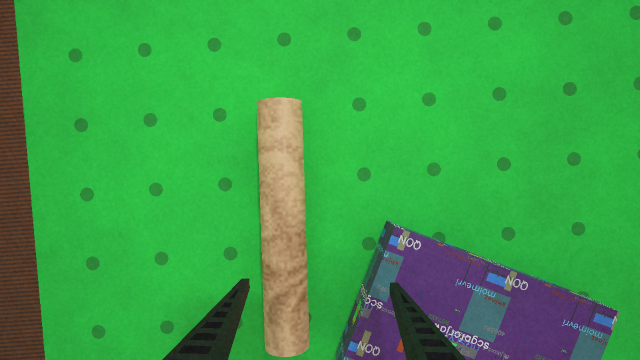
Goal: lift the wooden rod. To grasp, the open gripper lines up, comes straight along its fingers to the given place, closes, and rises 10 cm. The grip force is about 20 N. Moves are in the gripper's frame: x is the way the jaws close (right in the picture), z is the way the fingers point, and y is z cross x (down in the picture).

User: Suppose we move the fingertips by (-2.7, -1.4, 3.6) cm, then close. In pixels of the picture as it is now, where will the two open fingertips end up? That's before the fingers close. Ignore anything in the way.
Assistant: (215, 228) and (335, 231)

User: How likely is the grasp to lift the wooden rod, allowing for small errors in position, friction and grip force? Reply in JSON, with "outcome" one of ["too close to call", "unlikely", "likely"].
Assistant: {"outcome": "unlikely"}
